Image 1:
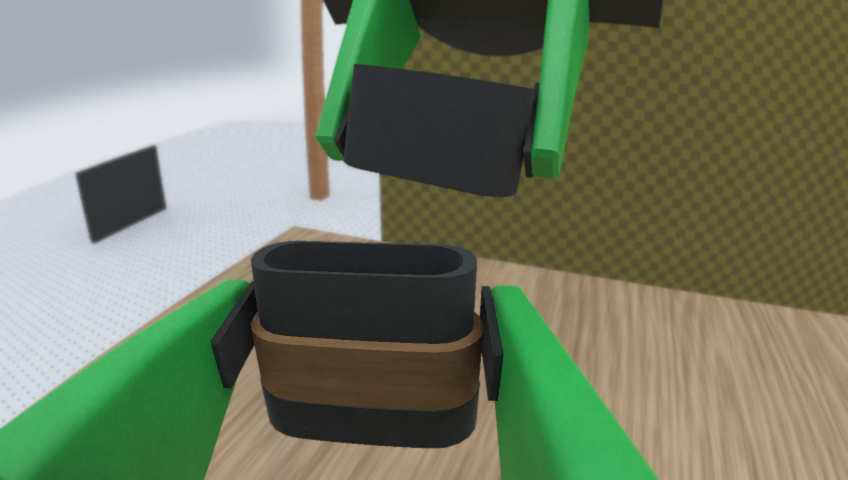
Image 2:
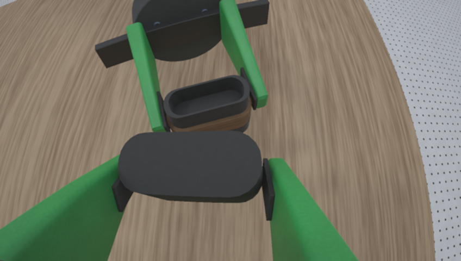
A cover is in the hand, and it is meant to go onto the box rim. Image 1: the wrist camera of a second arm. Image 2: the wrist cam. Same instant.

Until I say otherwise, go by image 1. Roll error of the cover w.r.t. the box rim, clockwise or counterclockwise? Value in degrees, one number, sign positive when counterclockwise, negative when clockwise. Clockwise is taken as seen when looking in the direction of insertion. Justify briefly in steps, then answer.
Across its leading end, its midline runs from (349, 158) to (515, 194)
Matched to the box rim, that would run from (340, 163) to (516, 188)
So it's rolled about 18° clockwise
Final answer: -18

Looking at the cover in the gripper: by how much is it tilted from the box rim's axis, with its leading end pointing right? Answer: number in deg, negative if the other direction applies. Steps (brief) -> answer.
Leading end at (428, 174)
20 mm back along its center line: (438, 101)
If it were straight, that would be at (428, 101)
The difference has a component of 9.4 px right
At about 3.79 px/mm, that's 9.4 / 3.79 = 2.5 mm
Its back end leans asin(2.5 / 20) = 7° that way, so its leading end points left
Final answer: -7

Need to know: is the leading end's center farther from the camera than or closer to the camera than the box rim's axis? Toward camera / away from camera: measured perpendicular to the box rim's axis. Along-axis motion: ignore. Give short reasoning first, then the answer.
Image 1: leading end at (428, 174), box rim at (361, 257)
Image 2: leading end at (203, 177), box rim at (206, 95)
Let g be the gap along the axis, d the offset away from image 1's camera, and s the offset to the right in image 1
s ≈ 15.3 mm
In image 1 it looks 21.5 mm out along the axis: 0.93 g + 0.37 d - 0.03 s = 21.5
In image 2 it looks -32.9 mm out along the axis: 0.5 g - 0.85 d - 0.16 s = -32.9
Solving: g = 7.6 mm, d = 40.3 mm
Final answer: farther

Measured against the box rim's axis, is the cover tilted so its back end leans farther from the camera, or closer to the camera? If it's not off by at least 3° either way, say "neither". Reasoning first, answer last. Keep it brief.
If it were straight, the cover would be seen about 78° from end-on
It's seen about 78° from end-on
Its back end leans 78 - 78 = 0°
Final answer: neither
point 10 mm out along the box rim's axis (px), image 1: (359, 207)
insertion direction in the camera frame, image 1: [-0.01, 0.95, 0.33]
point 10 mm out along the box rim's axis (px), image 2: (204, 85)
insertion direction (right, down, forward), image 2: [0.01, 0.39, 0.92]
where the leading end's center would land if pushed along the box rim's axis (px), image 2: (205, 180)
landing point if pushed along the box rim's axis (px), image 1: (427, 201)

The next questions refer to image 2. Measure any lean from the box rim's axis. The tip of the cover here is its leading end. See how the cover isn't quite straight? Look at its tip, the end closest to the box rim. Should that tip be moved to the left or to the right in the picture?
Left

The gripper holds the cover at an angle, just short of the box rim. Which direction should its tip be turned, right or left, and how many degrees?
Left, 7 degrees

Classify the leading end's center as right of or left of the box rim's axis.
left
